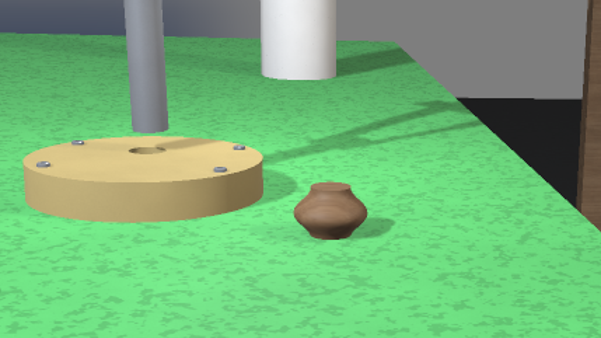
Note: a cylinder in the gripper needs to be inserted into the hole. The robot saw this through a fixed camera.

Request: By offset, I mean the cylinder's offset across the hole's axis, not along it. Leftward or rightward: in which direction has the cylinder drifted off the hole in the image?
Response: Rightward
